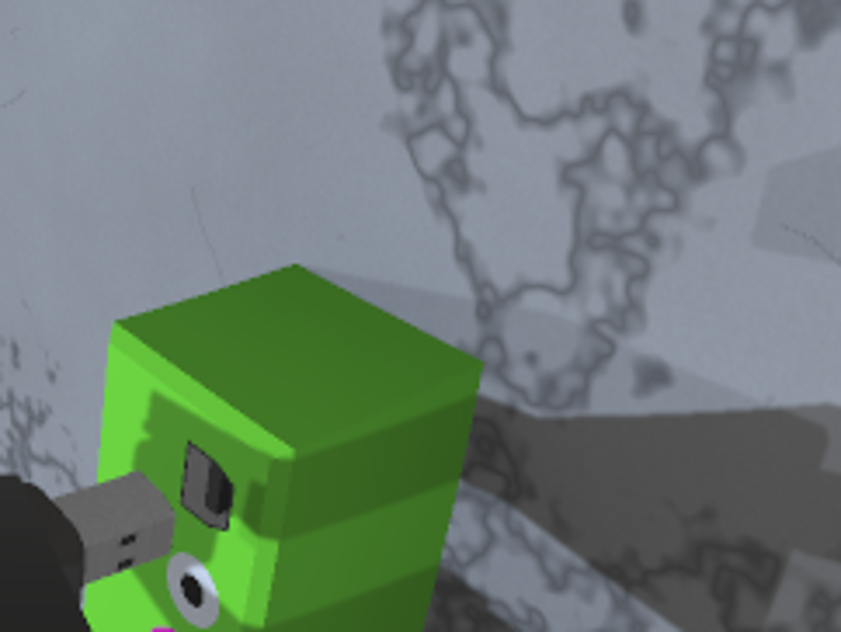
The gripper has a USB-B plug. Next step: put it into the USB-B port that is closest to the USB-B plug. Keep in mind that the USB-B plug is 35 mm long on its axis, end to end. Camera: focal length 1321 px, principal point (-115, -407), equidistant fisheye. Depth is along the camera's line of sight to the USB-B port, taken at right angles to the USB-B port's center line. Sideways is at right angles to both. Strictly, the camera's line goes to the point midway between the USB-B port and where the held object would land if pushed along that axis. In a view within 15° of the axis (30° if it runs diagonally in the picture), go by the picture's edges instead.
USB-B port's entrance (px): (207, 490)
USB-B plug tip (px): (155, 515)
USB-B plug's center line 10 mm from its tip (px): (70, 544)
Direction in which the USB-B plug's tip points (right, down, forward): [0.92, 0.00, 0.39]
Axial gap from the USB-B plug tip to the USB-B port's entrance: 6 mm
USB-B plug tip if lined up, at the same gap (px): (156, 509)
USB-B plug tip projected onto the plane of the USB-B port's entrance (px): (205, 496)
